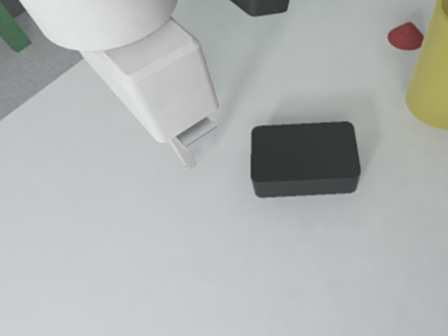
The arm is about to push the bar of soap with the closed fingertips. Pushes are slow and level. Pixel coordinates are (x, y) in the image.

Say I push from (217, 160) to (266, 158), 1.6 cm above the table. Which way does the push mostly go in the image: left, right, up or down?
right

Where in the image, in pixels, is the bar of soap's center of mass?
(304, 159)

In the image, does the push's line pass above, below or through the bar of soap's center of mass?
Through it

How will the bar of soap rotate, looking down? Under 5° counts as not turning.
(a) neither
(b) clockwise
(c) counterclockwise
a
